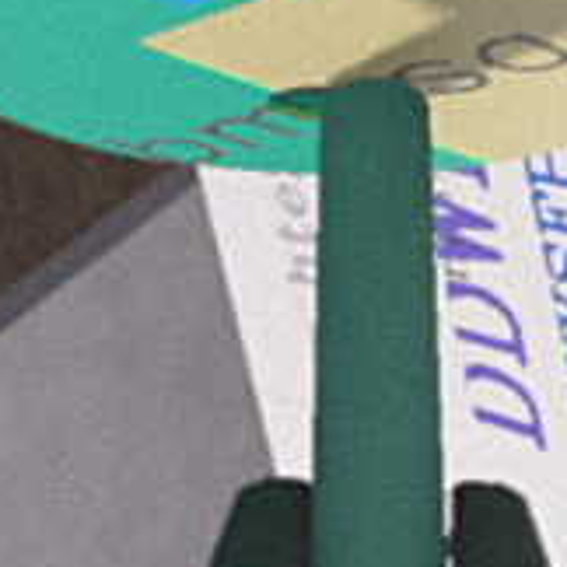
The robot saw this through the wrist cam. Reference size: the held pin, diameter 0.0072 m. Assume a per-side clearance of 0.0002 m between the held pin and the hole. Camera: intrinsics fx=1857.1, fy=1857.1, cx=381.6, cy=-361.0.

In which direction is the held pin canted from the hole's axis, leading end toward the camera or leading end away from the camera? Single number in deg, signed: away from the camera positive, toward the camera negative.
20
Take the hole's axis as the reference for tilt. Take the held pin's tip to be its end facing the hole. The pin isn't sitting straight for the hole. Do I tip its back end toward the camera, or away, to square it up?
Away
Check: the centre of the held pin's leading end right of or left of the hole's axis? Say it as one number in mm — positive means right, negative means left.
3.2
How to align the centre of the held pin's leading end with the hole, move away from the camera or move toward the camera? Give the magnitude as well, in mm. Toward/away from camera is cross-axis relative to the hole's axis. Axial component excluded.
Away, 3.8 mm
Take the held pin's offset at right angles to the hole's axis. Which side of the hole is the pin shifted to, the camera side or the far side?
The camera side, 3.8 mm.
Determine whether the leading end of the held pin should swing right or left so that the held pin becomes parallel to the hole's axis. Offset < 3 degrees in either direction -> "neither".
neither
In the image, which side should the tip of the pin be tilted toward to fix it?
Right
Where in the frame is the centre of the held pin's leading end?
(374, 112)
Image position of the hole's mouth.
(325, 104)
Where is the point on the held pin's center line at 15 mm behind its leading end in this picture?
(376, 324)
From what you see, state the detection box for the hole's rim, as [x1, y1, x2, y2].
[267, 85, 382, 122]
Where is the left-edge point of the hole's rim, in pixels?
(267, 102)
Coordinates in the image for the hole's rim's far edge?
(325, 122)
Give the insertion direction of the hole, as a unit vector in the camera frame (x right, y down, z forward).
[0.03, -0.85, 0.53]
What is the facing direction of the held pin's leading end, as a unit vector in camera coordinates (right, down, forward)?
[-0.01, -0.62, 0.78]
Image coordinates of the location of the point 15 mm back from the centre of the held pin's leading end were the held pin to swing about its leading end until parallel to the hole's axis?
(366, 357)
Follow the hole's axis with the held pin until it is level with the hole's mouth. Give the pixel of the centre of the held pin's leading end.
(375, 87)
